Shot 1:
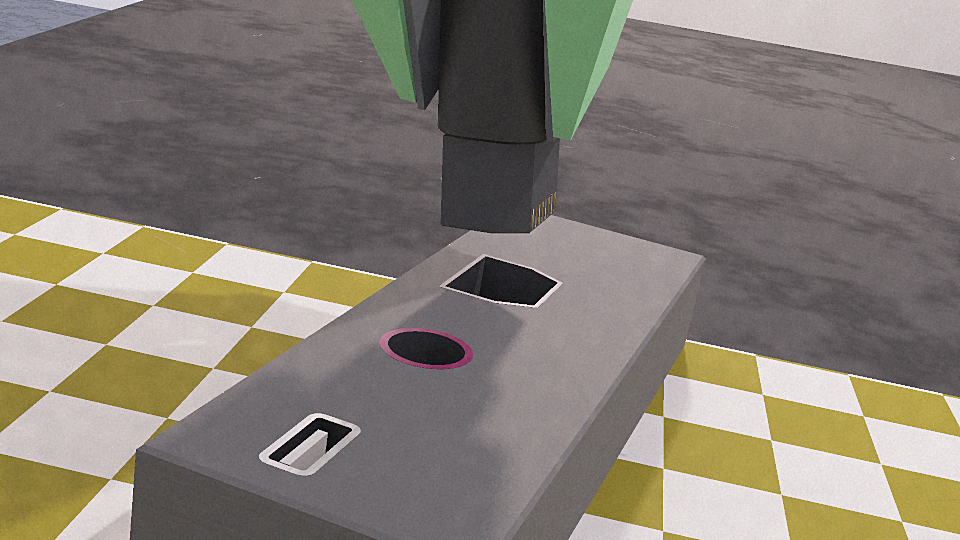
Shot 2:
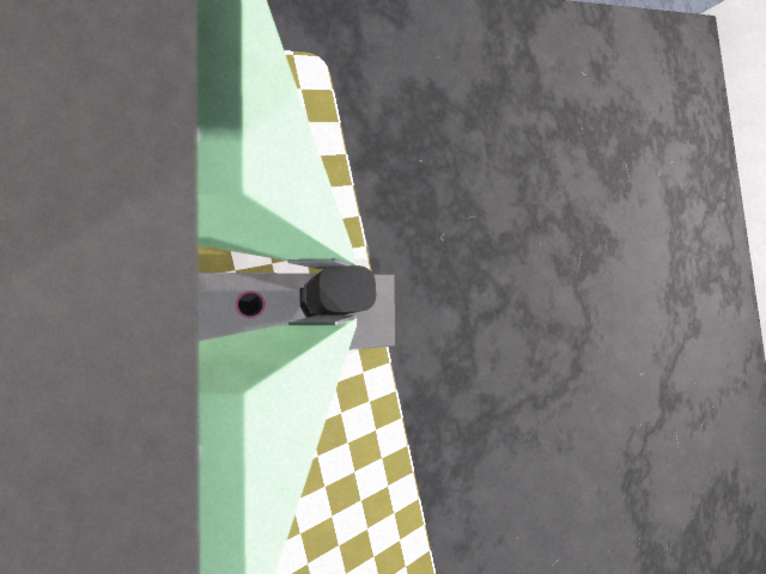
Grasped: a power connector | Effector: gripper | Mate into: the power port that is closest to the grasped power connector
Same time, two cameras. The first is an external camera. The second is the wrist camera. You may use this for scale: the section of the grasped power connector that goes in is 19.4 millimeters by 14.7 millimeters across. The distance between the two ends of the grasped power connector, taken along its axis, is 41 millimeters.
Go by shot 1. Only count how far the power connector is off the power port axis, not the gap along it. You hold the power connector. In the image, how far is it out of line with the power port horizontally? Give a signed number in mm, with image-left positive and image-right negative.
+2.6 mm
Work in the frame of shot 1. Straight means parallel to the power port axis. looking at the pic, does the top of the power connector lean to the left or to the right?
left
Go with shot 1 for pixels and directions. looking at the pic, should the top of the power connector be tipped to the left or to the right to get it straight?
right
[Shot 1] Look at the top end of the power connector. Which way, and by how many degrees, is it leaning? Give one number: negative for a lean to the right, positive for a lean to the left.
+7°
